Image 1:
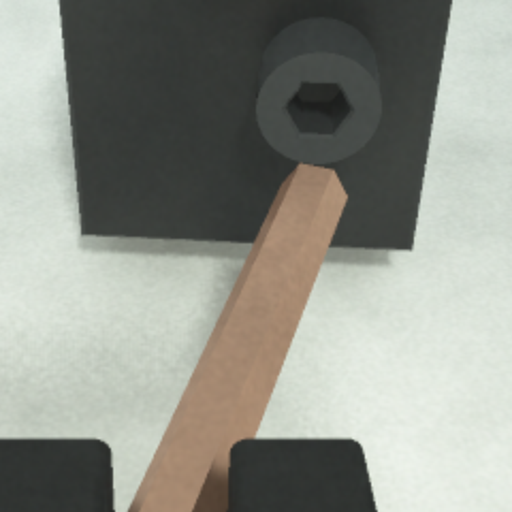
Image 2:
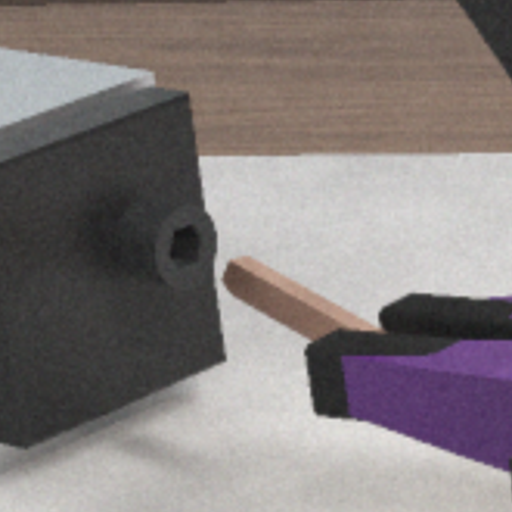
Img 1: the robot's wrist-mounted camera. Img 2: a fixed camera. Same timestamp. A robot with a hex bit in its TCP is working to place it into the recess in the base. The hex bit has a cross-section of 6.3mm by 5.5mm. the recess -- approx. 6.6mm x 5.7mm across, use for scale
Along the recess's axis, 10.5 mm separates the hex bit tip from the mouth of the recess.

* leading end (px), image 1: (315, 187)
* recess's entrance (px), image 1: (318, 110)
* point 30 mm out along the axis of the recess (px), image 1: (321, 295)
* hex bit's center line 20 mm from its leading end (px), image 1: (253, 332)
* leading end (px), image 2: (238, 274)
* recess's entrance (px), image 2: (186, 247)
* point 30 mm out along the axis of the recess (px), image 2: (332, 275)
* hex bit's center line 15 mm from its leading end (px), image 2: (292, 304)
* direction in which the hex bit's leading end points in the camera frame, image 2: [-0.60, -0.35, 0.72]
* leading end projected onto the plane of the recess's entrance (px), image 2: (188, 264)
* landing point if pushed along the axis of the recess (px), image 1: (315, 133)
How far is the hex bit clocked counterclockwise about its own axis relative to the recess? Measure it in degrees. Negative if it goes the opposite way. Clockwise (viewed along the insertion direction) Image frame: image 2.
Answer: -1
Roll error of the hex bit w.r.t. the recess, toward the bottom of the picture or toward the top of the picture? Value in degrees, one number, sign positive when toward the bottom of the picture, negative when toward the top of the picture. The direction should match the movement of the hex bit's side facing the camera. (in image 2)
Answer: -1
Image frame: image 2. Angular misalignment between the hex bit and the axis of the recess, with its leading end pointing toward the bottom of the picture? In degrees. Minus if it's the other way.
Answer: -11
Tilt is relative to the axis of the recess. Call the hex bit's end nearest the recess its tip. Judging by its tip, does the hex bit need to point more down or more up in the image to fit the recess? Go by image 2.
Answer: down
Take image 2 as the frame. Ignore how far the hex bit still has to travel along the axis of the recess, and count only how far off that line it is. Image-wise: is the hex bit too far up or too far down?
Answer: Too far down
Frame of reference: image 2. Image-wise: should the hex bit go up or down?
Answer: Up
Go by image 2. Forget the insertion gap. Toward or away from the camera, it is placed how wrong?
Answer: Too far away from the camera
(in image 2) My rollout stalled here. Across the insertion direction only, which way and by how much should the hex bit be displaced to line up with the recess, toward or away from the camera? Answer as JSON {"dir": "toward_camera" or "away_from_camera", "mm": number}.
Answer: {"dir": "toward_camera", "mm": 1}
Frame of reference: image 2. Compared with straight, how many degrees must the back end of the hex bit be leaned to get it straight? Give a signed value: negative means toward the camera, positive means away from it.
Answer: +11°
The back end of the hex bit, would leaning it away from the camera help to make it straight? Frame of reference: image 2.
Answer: Yes
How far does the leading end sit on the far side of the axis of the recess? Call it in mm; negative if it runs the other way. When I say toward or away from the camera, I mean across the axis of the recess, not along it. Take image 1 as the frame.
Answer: 3
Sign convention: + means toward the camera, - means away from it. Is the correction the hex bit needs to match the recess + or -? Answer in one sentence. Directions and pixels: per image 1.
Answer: The correction is +.
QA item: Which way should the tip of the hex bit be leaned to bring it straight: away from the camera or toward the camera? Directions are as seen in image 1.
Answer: The tip should be leaned 4° away from the camera.
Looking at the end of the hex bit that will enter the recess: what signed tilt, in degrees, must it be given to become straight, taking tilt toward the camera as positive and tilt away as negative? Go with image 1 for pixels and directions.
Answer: -4°
